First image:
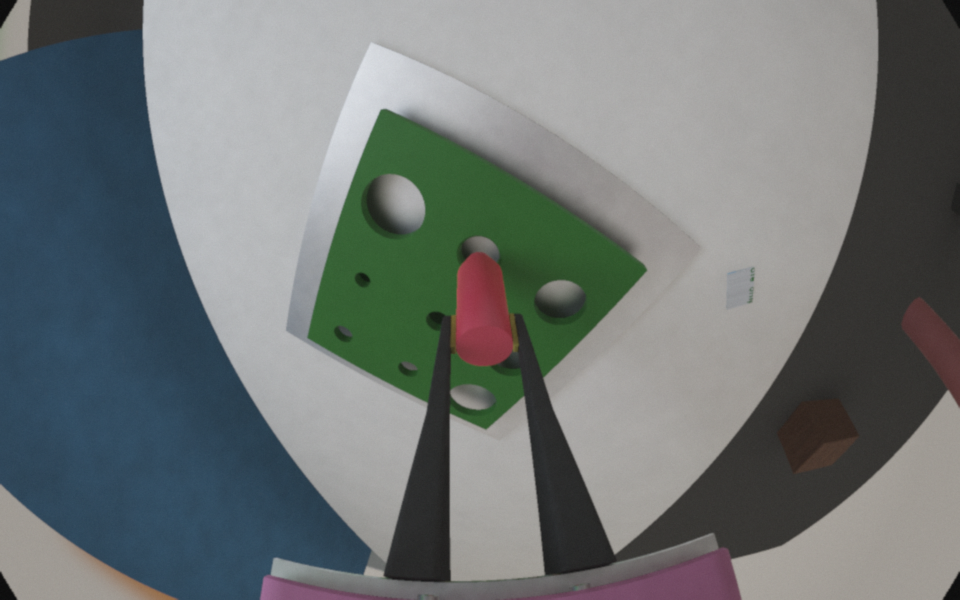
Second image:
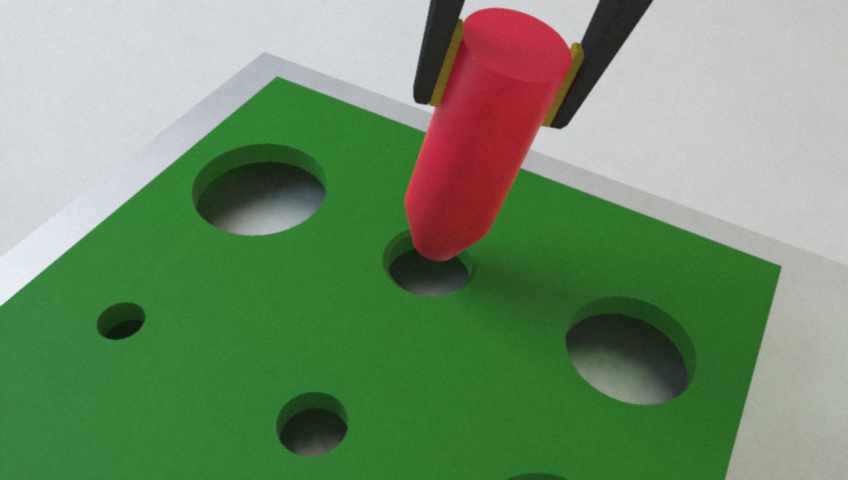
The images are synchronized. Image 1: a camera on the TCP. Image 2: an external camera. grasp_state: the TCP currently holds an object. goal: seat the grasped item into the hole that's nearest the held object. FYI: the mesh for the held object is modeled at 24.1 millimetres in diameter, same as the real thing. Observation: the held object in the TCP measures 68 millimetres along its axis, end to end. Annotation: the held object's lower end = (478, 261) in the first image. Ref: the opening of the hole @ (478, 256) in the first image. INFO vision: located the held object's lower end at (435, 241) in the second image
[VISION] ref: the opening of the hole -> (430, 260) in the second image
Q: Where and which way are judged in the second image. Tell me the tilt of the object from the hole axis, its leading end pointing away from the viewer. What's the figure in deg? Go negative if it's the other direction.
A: 3
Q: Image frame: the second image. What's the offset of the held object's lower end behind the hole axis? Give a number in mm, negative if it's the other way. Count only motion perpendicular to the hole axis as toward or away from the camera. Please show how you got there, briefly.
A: The second image: leading end at (435, 241), hole at (430, 260)
The first image: leading end at (478, 261), hole at (478, 256)
Let g be the gap along the axis, d the offset away from the second image's camera, and s the offset to the right in the second image
s ≈ 1.2 mm
In the second image it looks 5.3 mm out along the axis: 0.66 g + 0.75 d = 5.3
In the first image it looks 3.1 mm out along the axis: 0.46 g - 0.86 d - 0.19 s = 3.1
Solving: g = 7.7 mm, d = 0.3 mm
Final answer: 0.3
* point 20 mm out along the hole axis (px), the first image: (473, 272)
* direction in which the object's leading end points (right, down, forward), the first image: [-0.04, -0.61, 0.79]
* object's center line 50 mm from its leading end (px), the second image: (490, 107)
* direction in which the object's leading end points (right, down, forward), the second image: [-0.23, 0.60, 0.76]
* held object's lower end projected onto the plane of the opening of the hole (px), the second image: (434, 259)
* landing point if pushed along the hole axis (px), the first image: (480, 256)
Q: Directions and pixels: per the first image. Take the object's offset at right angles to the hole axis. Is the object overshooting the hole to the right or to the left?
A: right
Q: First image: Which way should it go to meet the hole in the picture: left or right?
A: Left
